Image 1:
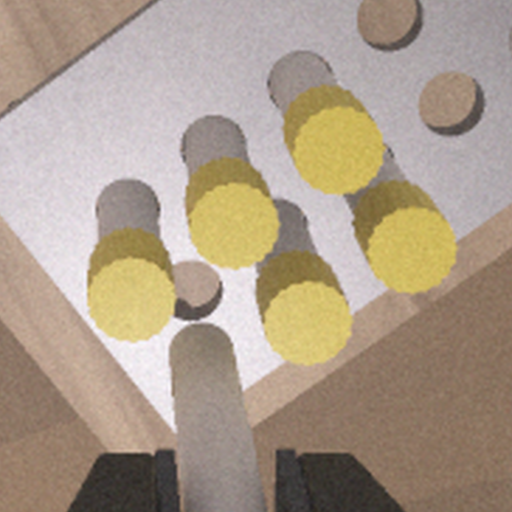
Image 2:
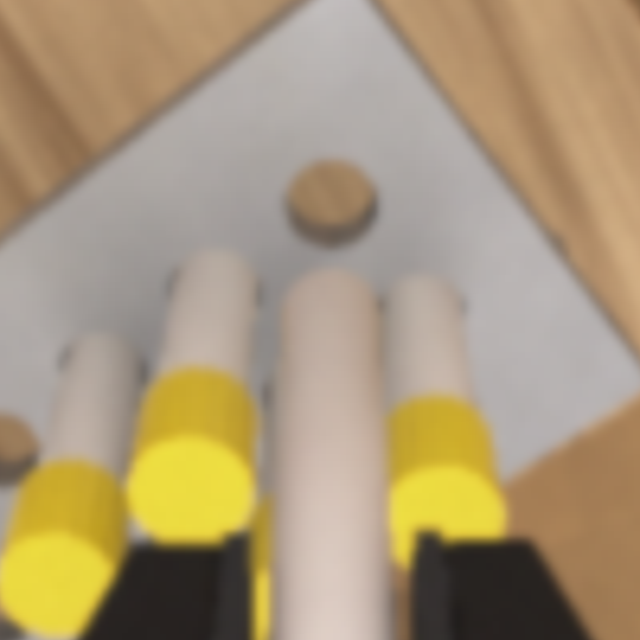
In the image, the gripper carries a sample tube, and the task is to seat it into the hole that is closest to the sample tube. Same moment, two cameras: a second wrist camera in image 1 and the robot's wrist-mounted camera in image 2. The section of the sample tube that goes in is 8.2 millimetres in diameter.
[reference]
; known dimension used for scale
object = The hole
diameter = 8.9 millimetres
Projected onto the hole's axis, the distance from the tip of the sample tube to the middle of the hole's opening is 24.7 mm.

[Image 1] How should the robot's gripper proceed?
It's lined up and straight, so push it straight in.
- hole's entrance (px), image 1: (190, 290)
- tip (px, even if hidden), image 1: (200, 350)
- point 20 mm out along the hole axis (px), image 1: (197, 337)
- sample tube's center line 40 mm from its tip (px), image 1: (220, 479)
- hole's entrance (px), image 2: (331, 204)
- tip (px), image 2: (330, 309)
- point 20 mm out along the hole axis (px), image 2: (332, 288)
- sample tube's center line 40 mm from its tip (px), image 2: (332, 551)
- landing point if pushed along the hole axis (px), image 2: (329, 203)
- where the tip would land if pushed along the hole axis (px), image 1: (191, 291)
